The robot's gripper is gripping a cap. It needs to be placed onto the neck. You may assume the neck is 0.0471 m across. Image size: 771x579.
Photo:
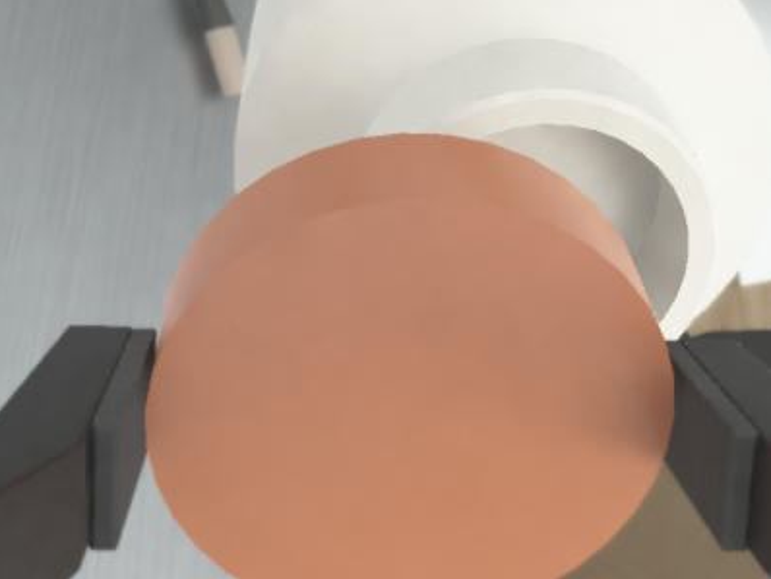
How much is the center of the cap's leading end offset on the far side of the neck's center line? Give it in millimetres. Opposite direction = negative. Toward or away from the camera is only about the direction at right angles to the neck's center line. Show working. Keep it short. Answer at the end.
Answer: Leading end at [406, 347], neck at [538, 261]
Gap along the axis ≈ 19.6 mm
Pushed straight on, it lands at [398, 254]
Its miss has a component of 33.4 px to the near side
Scale that way ≈ 6.79 px/mm
Offset = 33.4 / 6.79 = 4.9 mm
So: -4.9

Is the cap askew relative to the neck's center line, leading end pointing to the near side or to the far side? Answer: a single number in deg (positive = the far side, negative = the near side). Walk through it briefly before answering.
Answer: Leading end at [406, 347]
10 mm back along its center line: [412, 405]
If it were straight, that would be at [412, 405]
The difference has a component of 0.1 px to the far side
At about 7.77 px/mm, that's 0.1 / 7.77 = 0.0 mm
Its tail end leans asin(0.0 / 10) = 0° that way
So: 0

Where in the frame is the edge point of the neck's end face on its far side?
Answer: [560, 402]

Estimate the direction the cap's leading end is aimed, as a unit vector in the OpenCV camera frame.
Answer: [-0.10, -0.43, 0.90]

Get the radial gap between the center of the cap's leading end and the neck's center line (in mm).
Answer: 17.8
